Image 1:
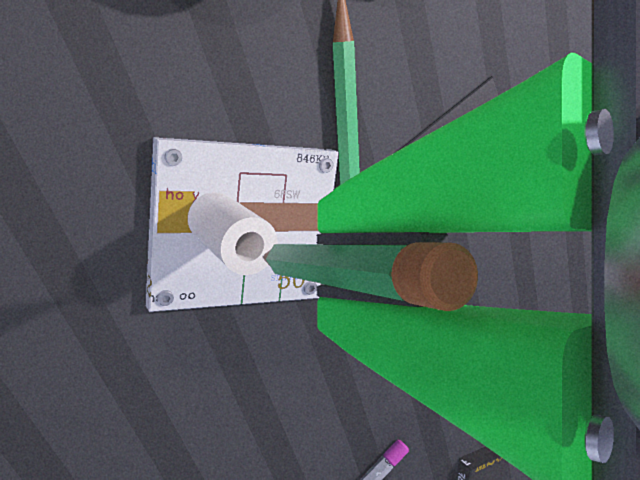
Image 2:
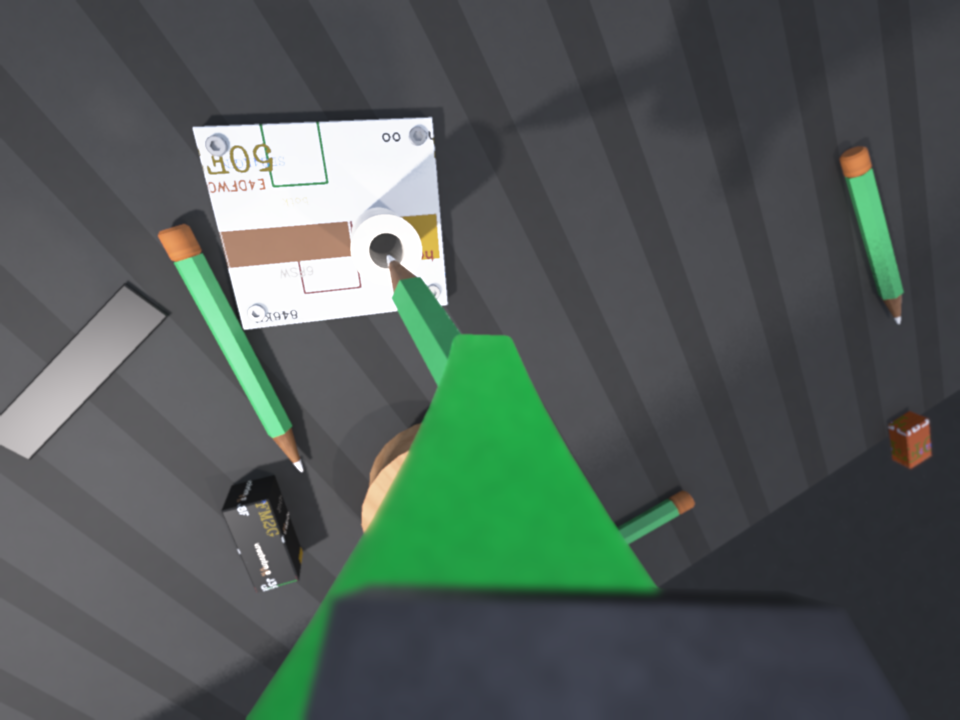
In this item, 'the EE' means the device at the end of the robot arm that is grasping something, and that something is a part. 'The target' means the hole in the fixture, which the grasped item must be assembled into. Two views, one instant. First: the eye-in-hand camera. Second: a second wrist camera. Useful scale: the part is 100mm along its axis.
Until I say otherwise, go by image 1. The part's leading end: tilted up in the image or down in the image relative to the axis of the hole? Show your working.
Leading end at (263,256)
50 mm back along its center line: (322,262)
If it were straight, that would be at (348,325)
The difference has a component of 62.4 px up in the image
At about 4.08 px/mm, that's 62.4 / 4.08 = 15.3 mm
Its back end leans asin(15.3 / 50) = 18° that way, so its leading end points down in the image
So: down
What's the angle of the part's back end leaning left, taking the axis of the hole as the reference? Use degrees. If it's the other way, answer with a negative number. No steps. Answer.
6
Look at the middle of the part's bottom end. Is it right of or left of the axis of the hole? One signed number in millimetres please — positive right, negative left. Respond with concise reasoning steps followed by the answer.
Leading end at (263,256), hole at (249,246)
Gap along the axis ≈ 10.3 mm
Pushed straight in, it lands at (250,246)
Its miss has a component of 0.8 px right
Scale that way ≈ 2.98 px/mm
Offset = 0.8 / 2.98 = 0.3 mm
So: 0.3
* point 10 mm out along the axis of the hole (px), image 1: (262,256)
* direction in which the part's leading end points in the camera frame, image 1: [-0.35, 0.00, 0.94]
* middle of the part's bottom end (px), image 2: (388,256)
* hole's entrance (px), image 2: (387,251)
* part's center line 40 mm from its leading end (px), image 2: (441,343)
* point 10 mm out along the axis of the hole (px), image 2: (389,256)
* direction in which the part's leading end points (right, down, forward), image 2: [-0.39, -0.57, 0.73]
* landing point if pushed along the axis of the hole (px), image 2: (386,251)
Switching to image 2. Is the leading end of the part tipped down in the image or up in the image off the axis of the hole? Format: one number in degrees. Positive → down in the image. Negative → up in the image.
-16
